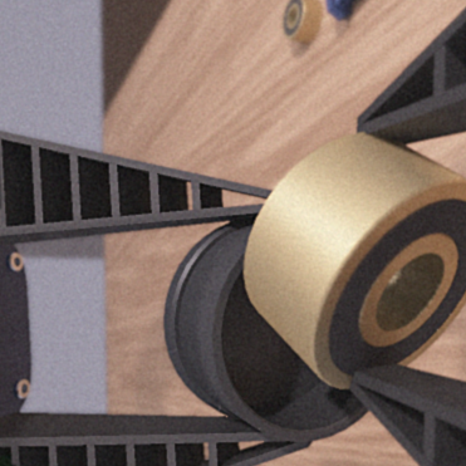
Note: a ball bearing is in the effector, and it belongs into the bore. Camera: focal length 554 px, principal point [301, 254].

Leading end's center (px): [337, 236]
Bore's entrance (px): [317, 329]
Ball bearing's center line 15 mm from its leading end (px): [402, 286]
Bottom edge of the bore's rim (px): [306, 430]
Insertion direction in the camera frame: [-0.49, -0.01, 0.87]
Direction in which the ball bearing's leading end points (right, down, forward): [-0.58, -0.51, 0.64]
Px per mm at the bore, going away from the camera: 4.7
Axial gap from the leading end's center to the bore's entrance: 9.5 mm
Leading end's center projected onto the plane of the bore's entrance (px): [308, 237]
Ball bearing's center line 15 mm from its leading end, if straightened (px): [397, 234]
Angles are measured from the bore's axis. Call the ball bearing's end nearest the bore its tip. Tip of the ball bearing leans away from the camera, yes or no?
No
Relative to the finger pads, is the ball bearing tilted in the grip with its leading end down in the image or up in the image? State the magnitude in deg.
Up, 29°
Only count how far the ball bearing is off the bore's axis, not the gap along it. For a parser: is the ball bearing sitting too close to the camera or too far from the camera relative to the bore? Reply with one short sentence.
It is too close to the camera.
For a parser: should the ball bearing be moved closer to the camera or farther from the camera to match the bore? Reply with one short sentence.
It should be moved farther from the camera.
